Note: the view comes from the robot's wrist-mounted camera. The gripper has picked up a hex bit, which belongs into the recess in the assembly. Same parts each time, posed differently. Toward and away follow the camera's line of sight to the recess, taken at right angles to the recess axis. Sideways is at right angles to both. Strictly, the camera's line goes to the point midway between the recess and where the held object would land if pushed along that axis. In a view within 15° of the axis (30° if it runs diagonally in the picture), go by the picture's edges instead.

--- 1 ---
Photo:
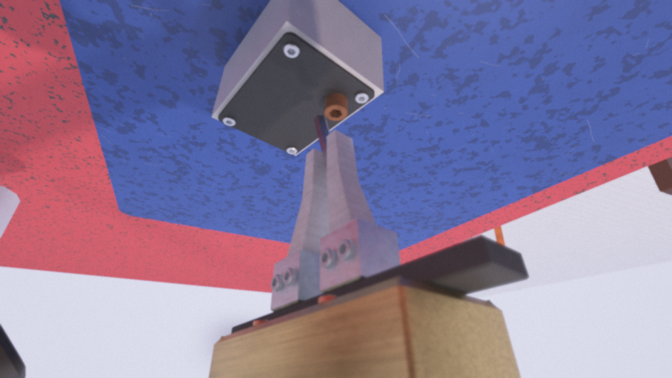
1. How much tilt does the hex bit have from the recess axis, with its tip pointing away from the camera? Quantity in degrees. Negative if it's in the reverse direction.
14
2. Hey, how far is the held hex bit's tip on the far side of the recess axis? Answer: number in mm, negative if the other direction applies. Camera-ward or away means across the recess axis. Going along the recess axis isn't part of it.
-5.0
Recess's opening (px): x=335, y=113
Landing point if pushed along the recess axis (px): x=320, y=105

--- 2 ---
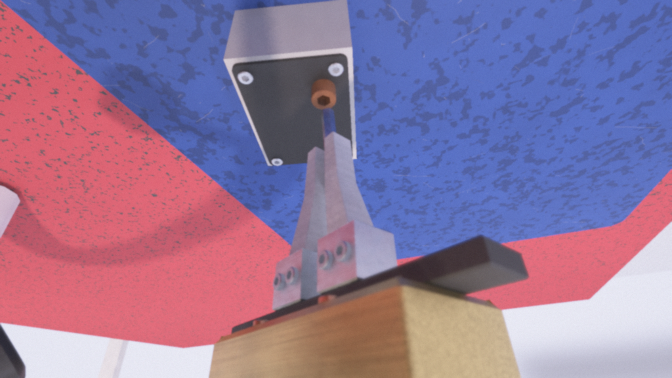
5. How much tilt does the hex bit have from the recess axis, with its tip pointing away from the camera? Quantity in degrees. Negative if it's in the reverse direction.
1
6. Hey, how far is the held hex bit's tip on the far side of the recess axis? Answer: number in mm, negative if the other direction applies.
0.9
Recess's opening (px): x=323, y=100
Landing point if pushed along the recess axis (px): x=327, y=102

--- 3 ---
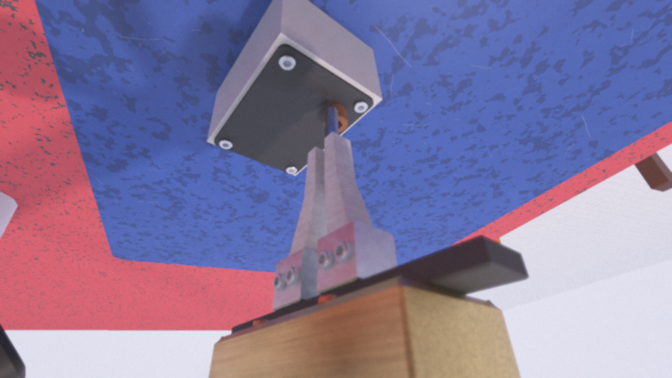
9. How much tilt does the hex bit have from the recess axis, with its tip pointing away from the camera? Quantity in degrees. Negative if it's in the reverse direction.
0
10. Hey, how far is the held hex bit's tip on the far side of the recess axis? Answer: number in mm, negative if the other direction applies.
-9.6
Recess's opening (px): x=335, y=125
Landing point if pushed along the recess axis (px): x=331, y=110

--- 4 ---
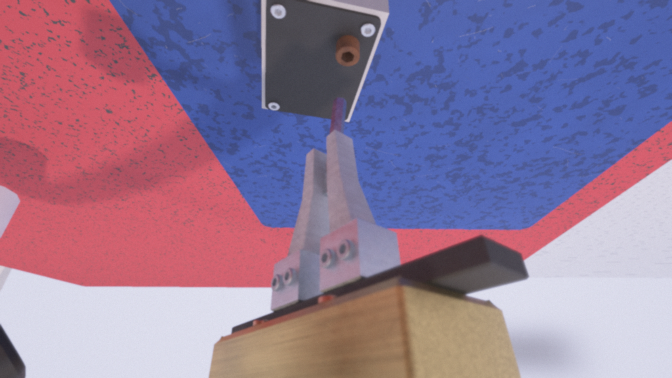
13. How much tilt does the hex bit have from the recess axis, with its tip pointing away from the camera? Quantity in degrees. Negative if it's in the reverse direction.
-6
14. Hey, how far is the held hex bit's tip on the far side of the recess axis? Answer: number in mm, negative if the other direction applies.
-0.5
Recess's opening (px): x=347, y=57
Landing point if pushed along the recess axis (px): x=341, y=56

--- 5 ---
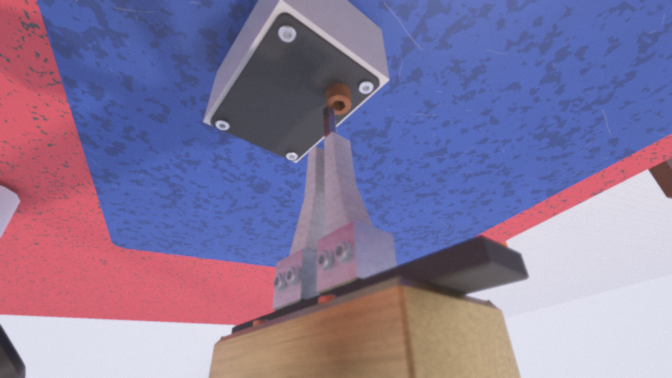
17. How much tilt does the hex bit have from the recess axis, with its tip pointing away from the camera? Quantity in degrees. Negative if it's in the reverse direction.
-1
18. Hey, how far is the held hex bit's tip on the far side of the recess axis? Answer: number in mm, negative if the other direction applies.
2.1
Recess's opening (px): x=338, y=105
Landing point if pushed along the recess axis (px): x=329, y=109

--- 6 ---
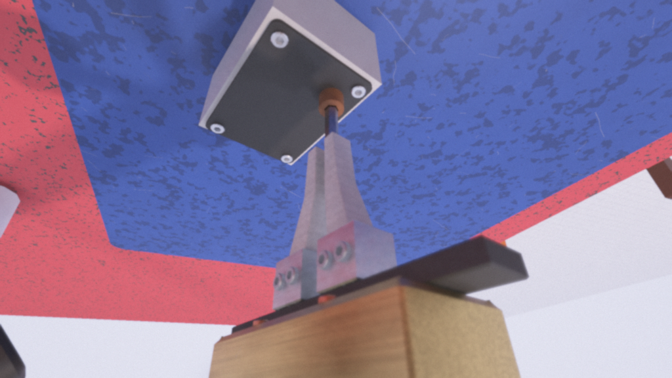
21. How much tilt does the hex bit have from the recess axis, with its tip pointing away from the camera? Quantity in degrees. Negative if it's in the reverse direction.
0
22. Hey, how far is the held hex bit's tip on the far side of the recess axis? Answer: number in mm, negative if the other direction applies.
0.0
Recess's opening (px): x=331, y=110
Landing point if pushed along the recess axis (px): x=331, y=110

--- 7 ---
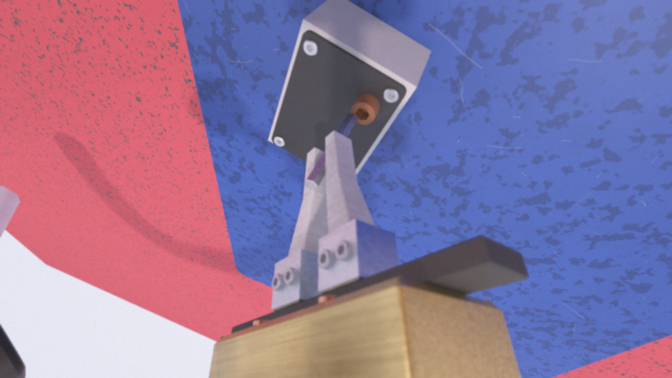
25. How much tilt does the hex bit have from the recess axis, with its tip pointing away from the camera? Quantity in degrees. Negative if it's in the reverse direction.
-4
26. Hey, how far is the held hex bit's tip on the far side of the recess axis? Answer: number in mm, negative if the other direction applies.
2.5
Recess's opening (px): x=362, y=114
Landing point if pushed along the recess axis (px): x=354, y=114

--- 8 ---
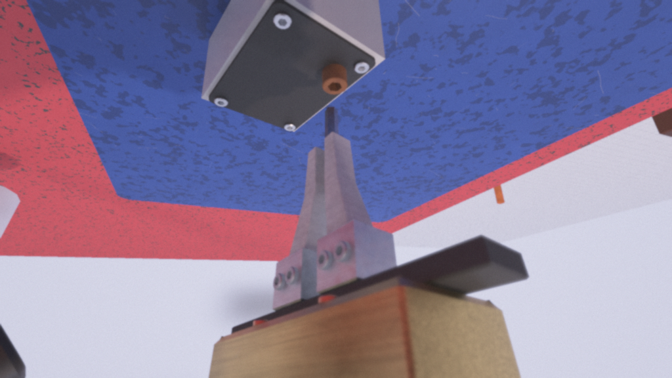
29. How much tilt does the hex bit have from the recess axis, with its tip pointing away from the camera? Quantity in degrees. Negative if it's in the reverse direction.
12
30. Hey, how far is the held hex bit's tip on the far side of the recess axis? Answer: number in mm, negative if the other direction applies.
2.6
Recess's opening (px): x=334, y=86
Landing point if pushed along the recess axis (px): x=330, y=90
